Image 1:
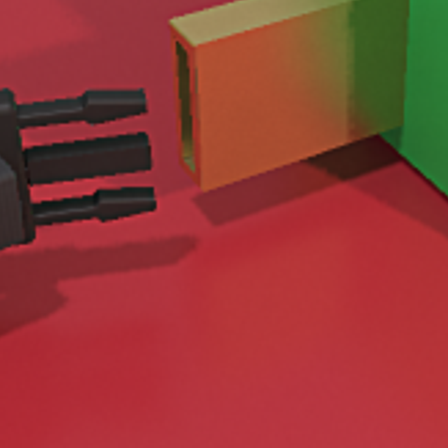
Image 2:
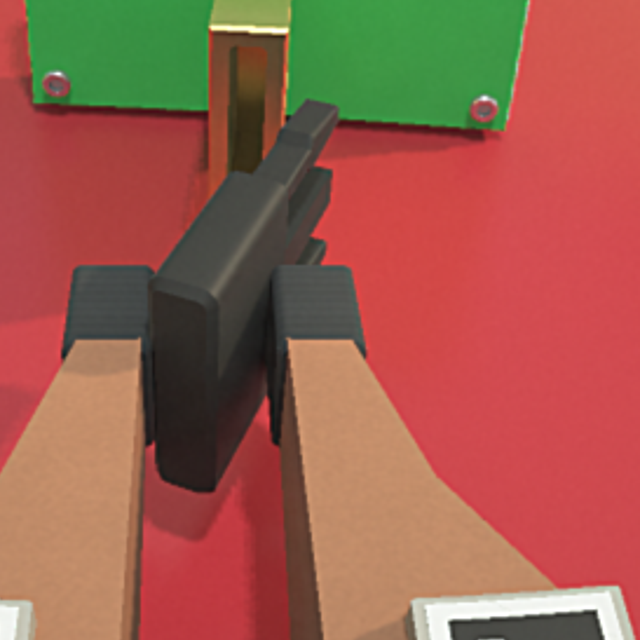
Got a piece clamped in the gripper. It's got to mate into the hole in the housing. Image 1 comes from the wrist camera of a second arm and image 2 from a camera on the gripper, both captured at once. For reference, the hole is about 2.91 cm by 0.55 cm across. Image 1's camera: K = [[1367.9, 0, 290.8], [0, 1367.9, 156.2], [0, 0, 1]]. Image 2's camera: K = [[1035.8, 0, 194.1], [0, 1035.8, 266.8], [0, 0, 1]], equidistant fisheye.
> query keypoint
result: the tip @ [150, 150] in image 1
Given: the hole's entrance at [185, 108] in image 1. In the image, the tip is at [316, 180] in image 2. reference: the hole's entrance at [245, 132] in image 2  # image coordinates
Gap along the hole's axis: 12.7 mm
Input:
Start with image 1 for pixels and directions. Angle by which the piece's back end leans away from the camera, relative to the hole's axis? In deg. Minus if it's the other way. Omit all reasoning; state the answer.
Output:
15.0
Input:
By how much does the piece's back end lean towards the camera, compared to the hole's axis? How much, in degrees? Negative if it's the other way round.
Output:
-15.0
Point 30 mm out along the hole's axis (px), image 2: [230, 254]
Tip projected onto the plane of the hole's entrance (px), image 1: [209, 131]
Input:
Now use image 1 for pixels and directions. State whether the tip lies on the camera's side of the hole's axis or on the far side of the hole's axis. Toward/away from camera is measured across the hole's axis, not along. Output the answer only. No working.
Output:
Camera's side
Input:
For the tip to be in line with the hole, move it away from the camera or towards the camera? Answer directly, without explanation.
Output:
Away
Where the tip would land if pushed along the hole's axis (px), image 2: [316, 133]
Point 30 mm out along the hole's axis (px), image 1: [44, 151]
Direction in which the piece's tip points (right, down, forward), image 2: [0.40, -0.58, 0.70]
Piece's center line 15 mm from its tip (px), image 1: [71, 161]
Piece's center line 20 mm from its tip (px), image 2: [265, 263]
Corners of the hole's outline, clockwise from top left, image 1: [175, 39], [188, 52], [195, 173], [183, 160]
